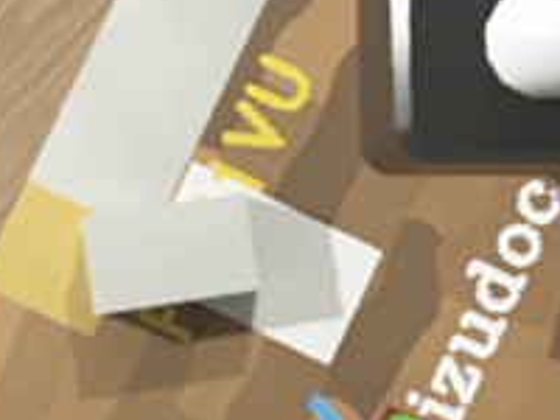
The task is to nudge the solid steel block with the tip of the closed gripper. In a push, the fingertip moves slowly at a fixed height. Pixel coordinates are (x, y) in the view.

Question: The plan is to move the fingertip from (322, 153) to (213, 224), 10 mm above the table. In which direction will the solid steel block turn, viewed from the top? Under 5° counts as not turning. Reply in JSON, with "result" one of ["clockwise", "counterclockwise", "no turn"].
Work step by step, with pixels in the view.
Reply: In the view, it goes mostly left.
The center of mass is at (170, 253).
The push's line passes through the center of mass.
Pushing left, through the center of mass, slides it with almost no turn.
Answer: {"result": "no turn"}
